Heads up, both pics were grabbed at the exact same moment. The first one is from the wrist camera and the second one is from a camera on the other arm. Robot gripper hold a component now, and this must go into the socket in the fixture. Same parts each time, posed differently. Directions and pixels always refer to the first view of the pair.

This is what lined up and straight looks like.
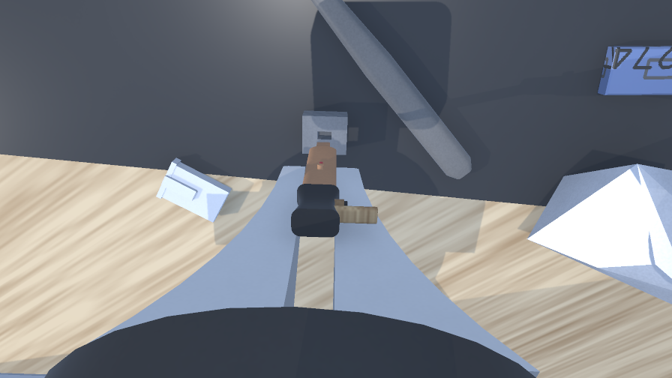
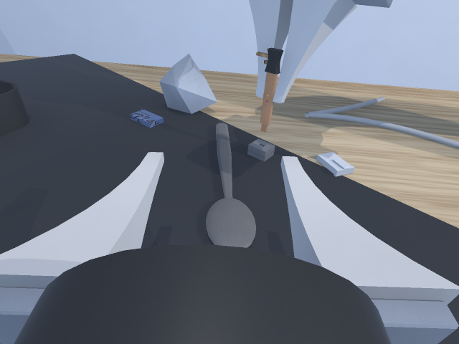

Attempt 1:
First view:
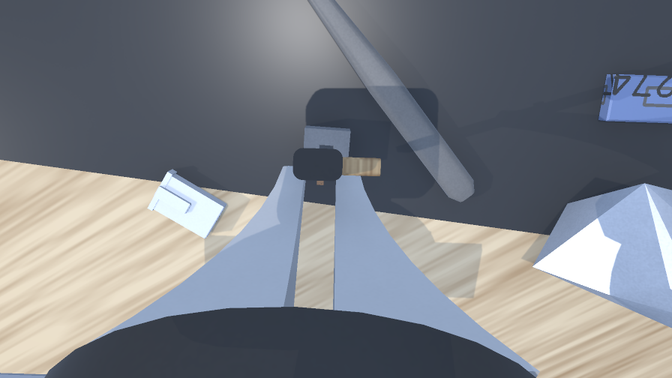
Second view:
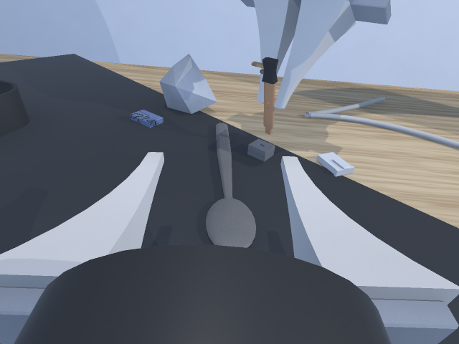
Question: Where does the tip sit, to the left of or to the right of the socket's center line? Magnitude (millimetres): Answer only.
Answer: 1.2 mm left
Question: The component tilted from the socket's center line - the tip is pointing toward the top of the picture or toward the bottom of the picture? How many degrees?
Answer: 13° down
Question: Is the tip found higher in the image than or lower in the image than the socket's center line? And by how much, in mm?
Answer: 6.2 mm lower
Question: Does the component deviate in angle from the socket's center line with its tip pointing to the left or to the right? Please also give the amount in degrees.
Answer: 1° left
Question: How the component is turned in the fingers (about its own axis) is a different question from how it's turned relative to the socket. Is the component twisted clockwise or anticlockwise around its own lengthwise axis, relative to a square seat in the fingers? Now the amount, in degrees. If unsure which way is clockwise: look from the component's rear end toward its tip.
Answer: 0°
